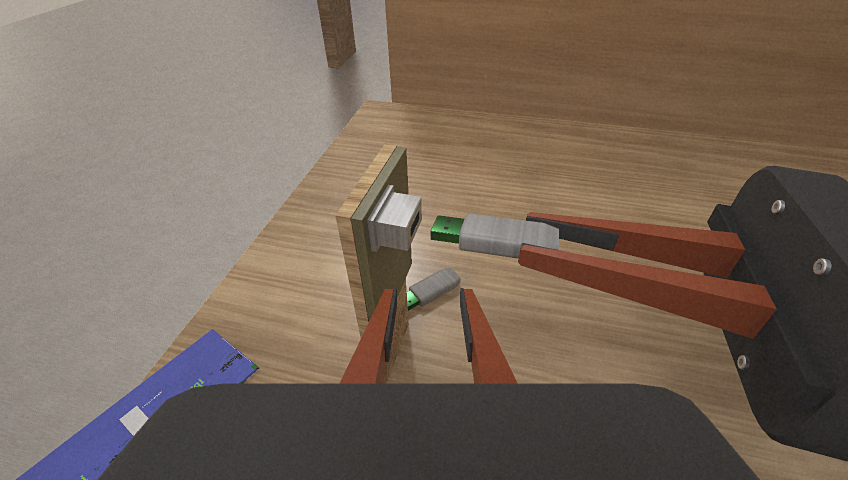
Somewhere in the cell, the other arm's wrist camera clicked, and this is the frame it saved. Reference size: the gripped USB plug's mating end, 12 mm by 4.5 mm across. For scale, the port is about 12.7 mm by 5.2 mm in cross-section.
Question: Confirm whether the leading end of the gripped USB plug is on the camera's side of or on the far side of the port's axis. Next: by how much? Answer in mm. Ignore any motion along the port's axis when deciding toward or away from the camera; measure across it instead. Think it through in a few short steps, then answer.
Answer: Tip at (433, 227), port at (415, 223)
Gap along the axis ≈ 8.0 mm
Pushed straight in, it lands at (415, 223)
Its miss has a component of 0.2 px away from the camera
Scale that way ≈ 0.58 px/mm
Offset = 0.2 / 0.58 = 0.3 mm
=> Far side, 0.3 mm
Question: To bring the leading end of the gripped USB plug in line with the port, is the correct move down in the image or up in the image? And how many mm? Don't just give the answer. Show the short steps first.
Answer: Tip at (433, 227), port at (415, 223)
Gap along the axis ≈ 8.0 mm
Pushed straight in, it lands at (415, 223)
Its miss has a component of 0.3 px down in the image
Scale that way ≈ 2.43 px/mm
Offset = 0.3 / 2.43 = 0.1 mm
=> Up, 0.1 mm
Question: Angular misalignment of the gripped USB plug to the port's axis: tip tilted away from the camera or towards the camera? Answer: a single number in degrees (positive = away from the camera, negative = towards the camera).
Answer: +1
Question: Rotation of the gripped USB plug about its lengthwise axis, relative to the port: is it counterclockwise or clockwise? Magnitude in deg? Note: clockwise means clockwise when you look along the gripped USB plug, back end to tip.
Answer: Clockwise, 7°
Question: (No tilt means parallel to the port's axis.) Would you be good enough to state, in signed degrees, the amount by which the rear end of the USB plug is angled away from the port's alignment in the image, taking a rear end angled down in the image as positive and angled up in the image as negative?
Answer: -2°
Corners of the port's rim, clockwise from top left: (419, 209), (419, 218), (410, 238), (410, 228)
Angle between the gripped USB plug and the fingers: 4°
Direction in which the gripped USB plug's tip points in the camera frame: [-0.97, -0.14, 0.21]
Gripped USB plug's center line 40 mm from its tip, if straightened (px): (533, 244)
